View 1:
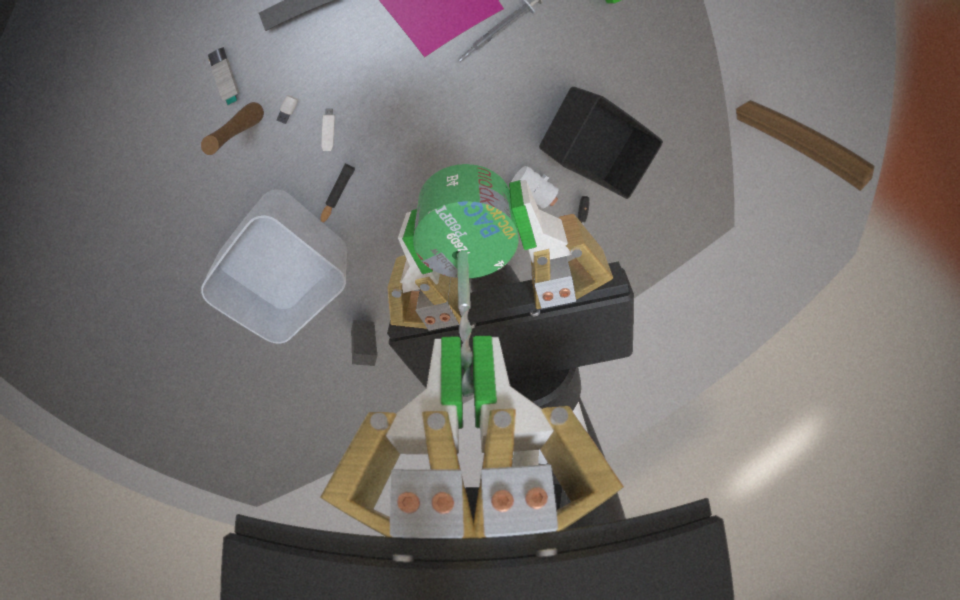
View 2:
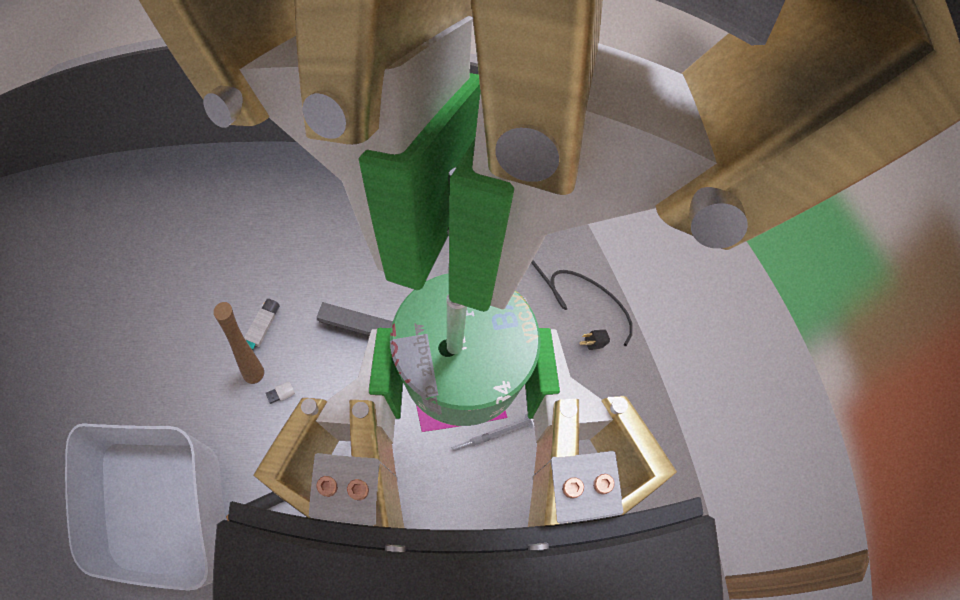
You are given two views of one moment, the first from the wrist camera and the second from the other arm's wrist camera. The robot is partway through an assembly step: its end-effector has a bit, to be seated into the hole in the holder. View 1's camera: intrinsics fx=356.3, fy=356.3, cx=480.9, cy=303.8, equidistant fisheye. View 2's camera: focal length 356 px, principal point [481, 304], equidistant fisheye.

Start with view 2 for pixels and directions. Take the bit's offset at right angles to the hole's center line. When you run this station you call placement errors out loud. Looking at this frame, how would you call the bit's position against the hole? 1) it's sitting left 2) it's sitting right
2
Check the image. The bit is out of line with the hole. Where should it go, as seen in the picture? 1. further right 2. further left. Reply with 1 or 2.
2
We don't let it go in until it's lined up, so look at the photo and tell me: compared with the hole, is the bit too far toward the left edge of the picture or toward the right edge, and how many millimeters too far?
Toward the right edge, 2 mm
